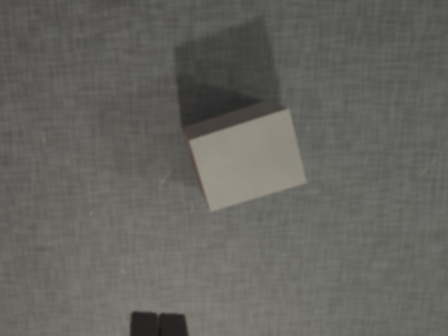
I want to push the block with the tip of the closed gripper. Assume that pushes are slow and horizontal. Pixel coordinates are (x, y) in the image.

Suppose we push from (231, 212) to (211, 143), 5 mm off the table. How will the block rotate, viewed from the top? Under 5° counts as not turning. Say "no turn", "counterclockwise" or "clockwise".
clockwise

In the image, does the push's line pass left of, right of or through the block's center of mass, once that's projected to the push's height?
Left of it

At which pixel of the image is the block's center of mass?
(239, 153)

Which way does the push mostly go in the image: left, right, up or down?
up
